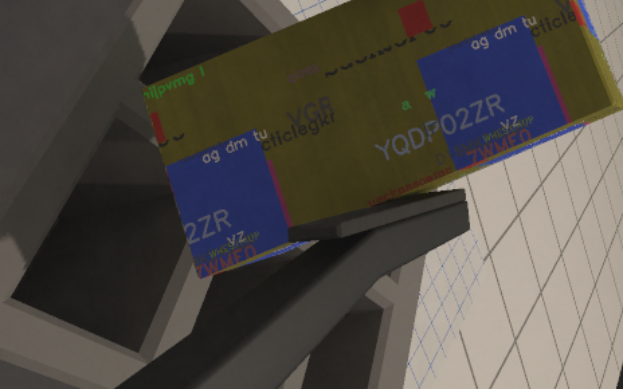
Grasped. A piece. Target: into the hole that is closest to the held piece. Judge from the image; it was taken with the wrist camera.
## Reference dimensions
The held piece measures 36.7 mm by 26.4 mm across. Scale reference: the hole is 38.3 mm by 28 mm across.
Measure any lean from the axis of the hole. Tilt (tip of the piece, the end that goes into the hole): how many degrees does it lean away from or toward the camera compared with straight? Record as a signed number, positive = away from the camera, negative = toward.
-8°

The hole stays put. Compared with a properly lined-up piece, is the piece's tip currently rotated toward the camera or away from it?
The tip is rotated 8° toward the camera.

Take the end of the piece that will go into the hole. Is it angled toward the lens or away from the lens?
Toward the lens

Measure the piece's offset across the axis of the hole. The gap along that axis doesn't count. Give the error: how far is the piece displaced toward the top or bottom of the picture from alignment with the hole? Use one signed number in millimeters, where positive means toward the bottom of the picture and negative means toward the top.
-6.8 mm

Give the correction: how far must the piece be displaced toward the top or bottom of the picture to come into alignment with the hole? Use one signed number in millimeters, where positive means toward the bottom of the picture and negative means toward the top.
+6.8 mm

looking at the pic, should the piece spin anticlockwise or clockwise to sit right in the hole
clockwise

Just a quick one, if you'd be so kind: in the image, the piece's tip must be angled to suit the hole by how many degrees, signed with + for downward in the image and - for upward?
-10°

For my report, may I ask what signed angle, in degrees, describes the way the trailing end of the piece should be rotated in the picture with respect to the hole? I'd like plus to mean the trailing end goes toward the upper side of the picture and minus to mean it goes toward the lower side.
-10°
